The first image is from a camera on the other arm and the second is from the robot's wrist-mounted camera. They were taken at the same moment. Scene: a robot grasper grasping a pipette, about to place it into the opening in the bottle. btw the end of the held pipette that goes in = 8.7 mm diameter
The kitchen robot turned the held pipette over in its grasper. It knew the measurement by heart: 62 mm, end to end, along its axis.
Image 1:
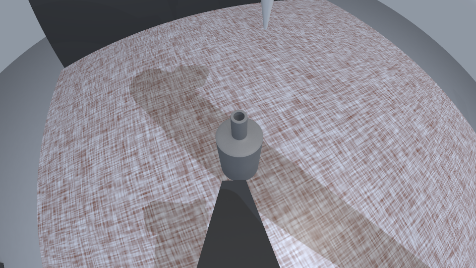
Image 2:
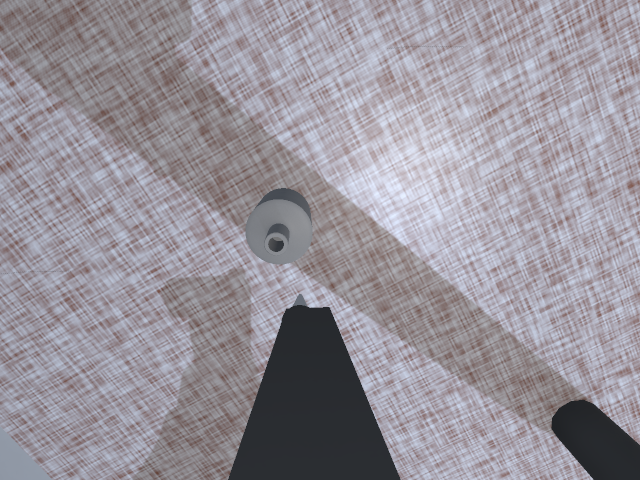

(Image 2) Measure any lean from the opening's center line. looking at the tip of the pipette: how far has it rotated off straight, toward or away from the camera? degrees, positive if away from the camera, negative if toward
+5°
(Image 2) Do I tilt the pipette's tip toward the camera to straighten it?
Yes.
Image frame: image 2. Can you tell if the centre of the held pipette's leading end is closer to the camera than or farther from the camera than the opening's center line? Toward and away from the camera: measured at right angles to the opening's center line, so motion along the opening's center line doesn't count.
Closer
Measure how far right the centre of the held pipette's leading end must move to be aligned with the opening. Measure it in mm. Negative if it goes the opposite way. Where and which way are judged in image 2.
-14.7
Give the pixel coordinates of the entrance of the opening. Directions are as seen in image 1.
(239, 116)
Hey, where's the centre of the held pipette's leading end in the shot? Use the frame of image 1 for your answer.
(265, 28)
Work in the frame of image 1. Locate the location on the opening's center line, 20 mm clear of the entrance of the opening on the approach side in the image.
(238, 99)
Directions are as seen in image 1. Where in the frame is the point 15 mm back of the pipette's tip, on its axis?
(267, 3)
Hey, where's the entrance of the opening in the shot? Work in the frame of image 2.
(276, 244)
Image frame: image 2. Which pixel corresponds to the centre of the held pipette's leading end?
(300, 296)
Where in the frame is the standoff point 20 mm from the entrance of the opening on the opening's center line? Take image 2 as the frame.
(273, 254)
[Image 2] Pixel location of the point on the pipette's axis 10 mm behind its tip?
(300, 305)
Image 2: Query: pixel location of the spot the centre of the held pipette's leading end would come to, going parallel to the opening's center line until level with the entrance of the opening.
(301, 242)
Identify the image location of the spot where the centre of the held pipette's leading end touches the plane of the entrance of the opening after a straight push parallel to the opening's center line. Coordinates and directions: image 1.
(257, 116)
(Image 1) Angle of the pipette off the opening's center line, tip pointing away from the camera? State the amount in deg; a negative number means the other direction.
-5
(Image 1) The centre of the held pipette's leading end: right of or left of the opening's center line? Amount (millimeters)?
Right, 15.1 mm
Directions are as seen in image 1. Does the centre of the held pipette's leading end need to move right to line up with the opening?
No
